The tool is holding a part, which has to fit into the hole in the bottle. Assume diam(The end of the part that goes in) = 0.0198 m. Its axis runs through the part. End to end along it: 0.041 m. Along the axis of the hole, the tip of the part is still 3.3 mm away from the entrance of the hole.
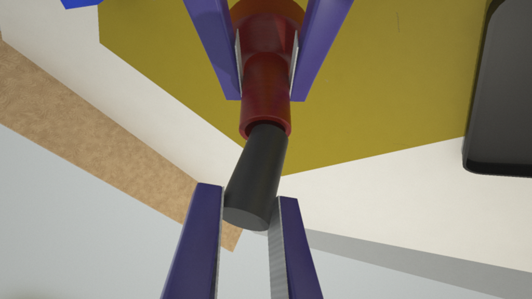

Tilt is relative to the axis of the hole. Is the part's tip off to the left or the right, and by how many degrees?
The right, 14.2°

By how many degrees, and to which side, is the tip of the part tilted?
14.2° to the right

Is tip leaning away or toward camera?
away

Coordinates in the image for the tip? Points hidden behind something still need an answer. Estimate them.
(269,137)

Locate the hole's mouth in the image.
(265,132)

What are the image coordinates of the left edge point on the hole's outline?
(244,131)

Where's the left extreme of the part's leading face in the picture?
(251,133)

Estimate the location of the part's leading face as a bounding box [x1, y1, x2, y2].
[251, 124, 288, 149]

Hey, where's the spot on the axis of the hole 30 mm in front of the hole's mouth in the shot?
(264,191)

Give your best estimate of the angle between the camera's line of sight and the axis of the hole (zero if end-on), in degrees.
56.2°

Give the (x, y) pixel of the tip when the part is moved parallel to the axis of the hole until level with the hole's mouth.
(269,132)

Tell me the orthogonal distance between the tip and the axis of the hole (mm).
2.2 mm
